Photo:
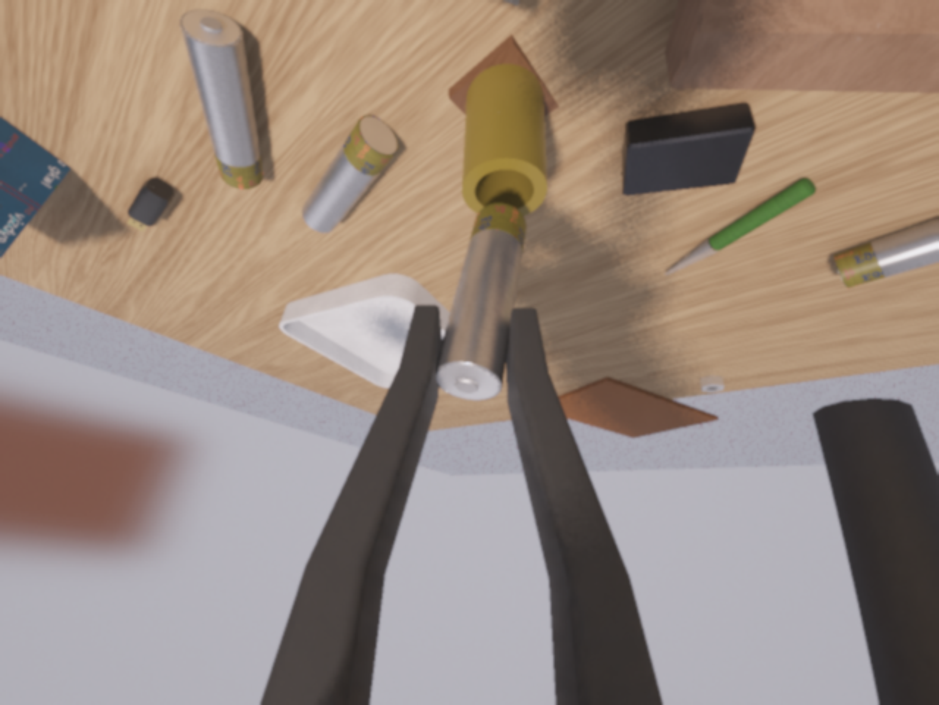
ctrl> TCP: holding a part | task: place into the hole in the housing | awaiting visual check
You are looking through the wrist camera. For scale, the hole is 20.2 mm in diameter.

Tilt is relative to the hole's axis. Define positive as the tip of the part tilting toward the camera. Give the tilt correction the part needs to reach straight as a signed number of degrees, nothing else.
15

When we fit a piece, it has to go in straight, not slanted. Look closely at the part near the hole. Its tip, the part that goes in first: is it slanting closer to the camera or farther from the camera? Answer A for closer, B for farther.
B

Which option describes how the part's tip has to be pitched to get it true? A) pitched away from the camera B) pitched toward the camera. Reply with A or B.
B

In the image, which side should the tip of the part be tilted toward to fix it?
Left

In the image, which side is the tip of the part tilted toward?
Right

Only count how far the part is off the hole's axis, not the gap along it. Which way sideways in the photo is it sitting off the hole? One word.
left

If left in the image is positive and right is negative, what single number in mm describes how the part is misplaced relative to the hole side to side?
+1.2 mm

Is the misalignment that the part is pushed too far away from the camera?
Yes

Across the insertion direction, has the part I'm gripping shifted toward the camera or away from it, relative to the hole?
It has shifted away from the camera.

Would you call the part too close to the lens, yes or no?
No
